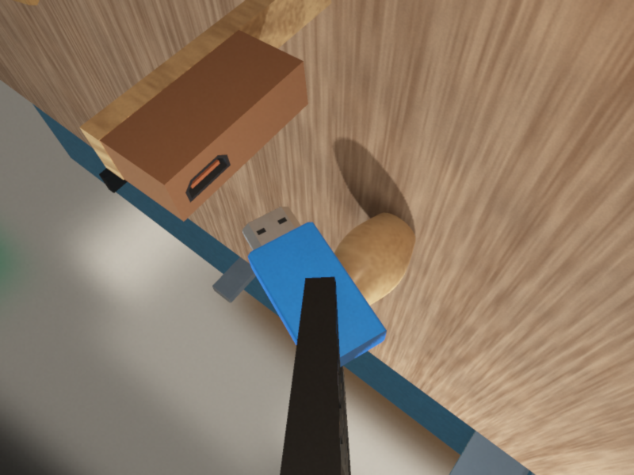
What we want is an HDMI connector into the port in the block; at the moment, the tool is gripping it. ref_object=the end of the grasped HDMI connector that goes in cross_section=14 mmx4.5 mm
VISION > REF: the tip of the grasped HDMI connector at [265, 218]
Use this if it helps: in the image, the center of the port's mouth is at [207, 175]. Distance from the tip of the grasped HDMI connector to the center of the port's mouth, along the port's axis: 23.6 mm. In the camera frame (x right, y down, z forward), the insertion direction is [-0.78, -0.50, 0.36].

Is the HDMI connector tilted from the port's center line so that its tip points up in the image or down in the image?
Up

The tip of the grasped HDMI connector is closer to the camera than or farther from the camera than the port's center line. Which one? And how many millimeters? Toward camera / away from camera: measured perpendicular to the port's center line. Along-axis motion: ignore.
1.1 mm closer

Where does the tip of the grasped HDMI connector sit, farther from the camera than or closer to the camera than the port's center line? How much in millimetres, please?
1.1 mm closer
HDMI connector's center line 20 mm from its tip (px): [302, 277]
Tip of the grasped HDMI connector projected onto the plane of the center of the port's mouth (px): [203, 178]
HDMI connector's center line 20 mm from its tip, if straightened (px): [324, 257]

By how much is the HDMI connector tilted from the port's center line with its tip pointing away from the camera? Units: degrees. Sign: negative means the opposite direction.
6

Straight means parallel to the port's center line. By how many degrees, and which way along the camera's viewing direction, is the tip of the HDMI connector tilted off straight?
6° away from the camera
